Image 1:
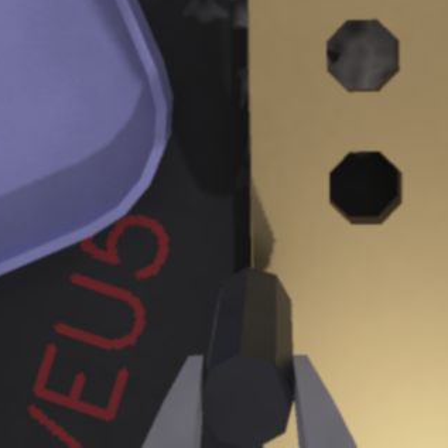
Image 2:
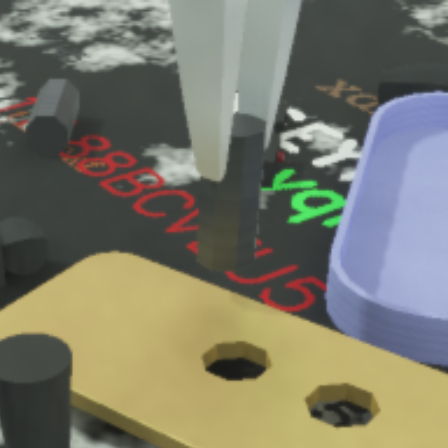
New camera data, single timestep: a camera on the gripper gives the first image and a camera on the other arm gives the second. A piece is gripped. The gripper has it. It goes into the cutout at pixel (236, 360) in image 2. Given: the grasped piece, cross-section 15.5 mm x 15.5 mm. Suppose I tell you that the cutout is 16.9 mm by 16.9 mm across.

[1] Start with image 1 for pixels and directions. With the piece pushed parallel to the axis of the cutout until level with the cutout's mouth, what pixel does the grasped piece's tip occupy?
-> [253, 285]
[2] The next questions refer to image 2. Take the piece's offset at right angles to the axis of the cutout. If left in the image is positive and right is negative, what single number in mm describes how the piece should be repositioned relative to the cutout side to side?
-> -4 mm
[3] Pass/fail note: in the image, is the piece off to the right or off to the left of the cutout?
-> Off to the left
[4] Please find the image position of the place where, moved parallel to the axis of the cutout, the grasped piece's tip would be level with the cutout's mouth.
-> [224, 289]
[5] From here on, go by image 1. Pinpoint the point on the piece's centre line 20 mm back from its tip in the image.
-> [250, 352]
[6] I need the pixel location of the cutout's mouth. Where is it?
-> [365, 187]
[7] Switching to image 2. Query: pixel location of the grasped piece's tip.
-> [226, 257]
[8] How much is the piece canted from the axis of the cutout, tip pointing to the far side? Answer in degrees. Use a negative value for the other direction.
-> -2
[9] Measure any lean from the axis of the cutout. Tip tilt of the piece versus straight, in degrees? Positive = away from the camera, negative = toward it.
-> -2°
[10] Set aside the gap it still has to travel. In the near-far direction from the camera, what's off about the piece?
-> It's too far from the camera.
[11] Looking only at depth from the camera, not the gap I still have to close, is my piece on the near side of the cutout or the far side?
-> It's on the far side.
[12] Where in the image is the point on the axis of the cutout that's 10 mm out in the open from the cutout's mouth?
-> [238, 327]
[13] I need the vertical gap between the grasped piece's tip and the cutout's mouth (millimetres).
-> 10
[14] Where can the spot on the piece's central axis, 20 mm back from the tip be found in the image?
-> [230, 187]
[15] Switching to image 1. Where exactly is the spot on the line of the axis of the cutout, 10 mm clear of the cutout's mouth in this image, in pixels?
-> [372, 201]
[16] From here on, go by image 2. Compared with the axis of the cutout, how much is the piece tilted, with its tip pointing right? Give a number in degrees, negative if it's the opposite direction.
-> -1
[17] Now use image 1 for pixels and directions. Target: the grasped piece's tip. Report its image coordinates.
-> [253, 304]
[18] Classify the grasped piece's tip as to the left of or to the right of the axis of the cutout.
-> Left
